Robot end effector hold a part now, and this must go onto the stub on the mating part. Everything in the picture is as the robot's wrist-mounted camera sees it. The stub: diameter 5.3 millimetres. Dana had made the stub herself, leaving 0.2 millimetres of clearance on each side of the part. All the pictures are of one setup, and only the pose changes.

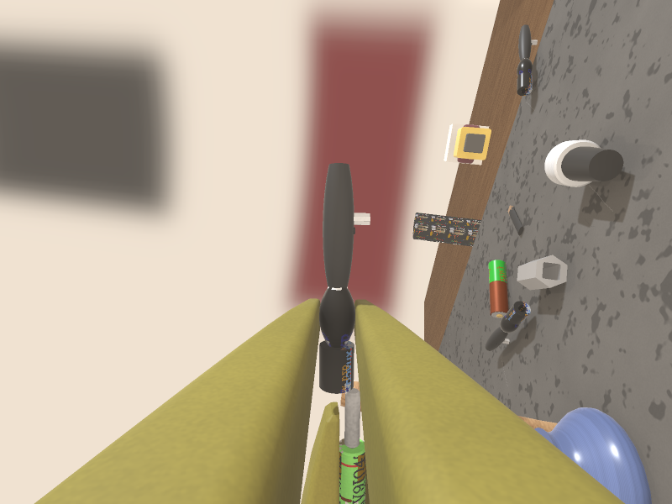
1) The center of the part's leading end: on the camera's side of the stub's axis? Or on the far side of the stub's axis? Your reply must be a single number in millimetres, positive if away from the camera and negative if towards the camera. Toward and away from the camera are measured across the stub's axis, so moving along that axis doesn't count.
-2.5
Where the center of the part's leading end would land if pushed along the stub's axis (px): [336, 394]

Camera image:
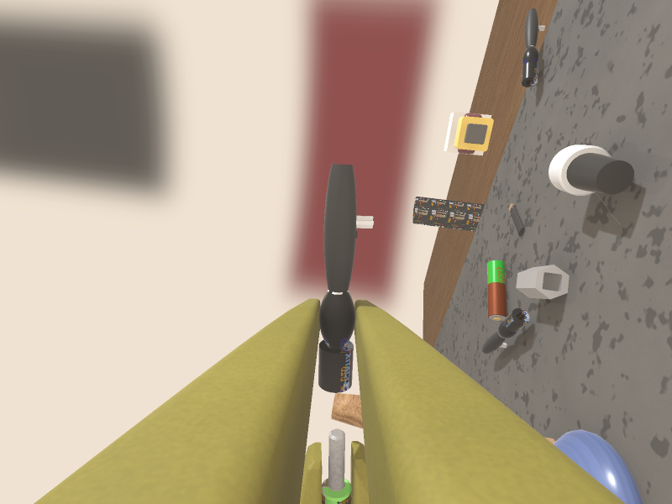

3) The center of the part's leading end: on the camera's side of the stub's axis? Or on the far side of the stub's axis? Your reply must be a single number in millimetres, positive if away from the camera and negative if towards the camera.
10.1
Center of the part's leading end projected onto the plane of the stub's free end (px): [334, 413]

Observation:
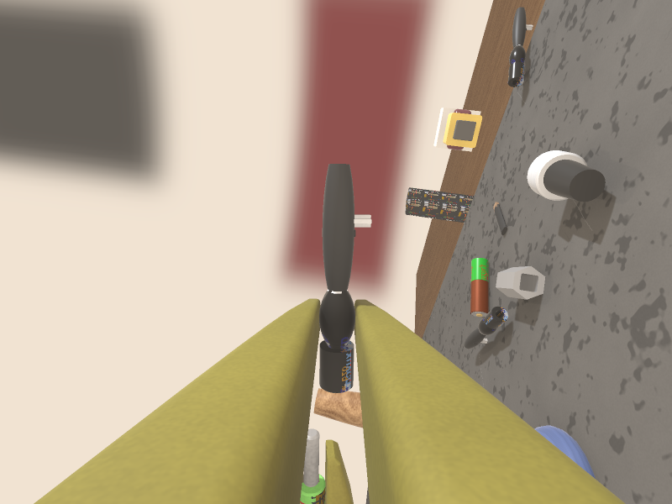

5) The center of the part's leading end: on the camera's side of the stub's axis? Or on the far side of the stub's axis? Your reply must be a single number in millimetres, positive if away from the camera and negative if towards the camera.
4.6
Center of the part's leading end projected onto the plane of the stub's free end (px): [335, 423]

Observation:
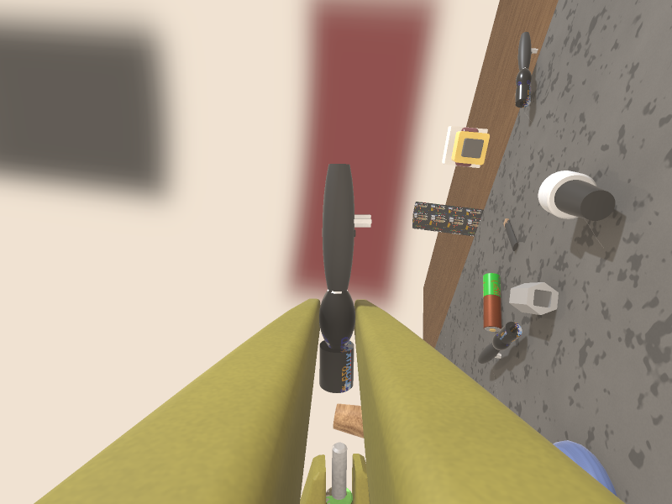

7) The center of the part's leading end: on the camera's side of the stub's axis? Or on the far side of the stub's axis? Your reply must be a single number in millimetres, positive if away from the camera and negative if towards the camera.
0.4
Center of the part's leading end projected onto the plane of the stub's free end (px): [335, 445]

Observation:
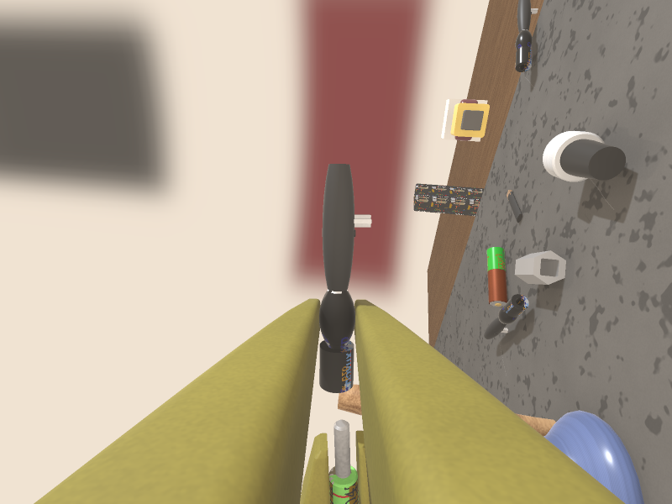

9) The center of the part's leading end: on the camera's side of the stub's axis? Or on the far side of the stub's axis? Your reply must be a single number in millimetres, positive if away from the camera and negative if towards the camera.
4.5
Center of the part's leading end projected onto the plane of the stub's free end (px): [337, 414]

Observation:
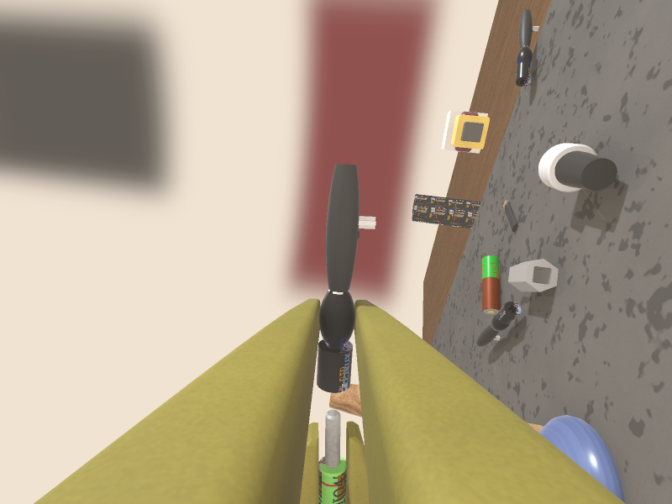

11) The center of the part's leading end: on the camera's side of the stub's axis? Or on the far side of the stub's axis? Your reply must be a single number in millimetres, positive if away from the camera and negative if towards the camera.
1.5
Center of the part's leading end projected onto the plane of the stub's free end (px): [333, 410]
